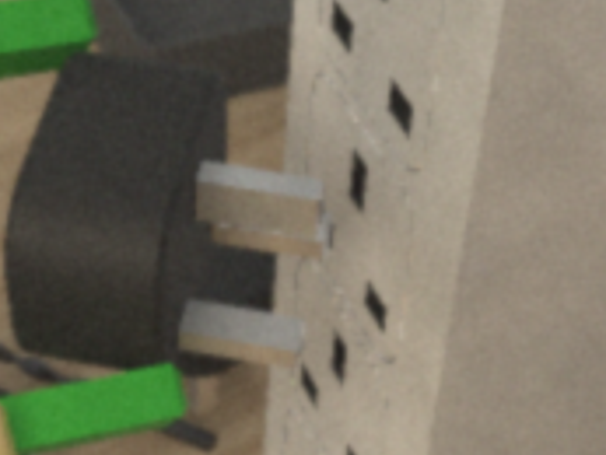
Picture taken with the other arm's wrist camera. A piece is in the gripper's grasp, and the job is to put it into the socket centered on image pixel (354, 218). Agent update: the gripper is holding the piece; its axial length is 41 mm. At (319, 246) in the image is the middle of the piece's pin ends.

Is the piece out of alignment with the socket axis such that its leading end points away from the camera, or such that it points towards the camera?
towards
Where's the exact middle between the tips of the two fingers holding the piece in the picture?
(131, 210)
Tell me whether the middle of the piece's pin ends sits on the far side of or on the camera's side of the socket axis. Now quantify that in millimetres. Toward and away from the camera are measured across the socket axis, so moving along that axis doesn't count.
22.7 mm to the camera's side
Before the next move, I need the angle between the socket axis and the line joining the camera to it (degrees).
70
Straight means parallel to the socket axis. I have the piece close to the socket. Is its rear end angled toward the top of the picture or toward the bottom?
Top
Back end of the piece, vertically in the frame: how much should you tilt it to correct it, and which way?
21°, down
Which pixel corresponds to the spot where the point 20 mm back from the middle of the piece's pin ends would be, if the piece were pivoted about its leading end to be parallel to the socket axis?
(190, 274)
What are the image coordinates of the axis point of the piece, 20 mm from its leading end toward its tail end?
(186, 224)
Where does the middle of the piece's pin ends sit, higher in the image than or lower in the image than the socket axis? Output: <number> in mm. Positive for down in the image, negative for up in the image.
3.0
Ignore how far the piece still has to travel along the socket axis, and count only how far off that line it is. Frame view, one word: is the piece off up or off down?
down
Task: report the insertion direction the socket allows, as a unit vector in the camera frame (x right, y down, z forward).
[0.94, -0.24, 0.23]
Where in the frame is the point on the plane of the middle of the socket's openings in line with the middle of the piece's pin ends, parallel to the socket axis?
(410, 226)
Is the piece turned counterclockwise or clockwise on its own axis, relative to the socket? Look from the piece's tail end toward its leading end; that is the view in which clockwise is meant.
clockwise
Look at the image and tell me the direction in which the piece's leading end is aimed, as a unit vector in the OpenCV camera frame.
[0.97, 0.18, -0.13]
